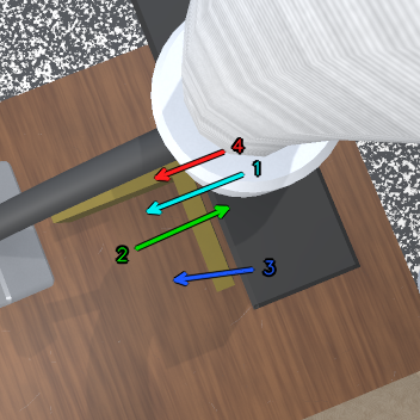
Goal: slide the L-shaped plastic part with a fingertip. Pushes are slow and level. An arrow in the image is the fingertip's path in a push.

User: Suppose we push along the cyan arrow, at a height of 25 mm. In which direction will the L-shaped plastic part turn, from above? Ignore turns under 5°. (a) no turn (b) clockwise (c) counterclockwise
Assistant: a
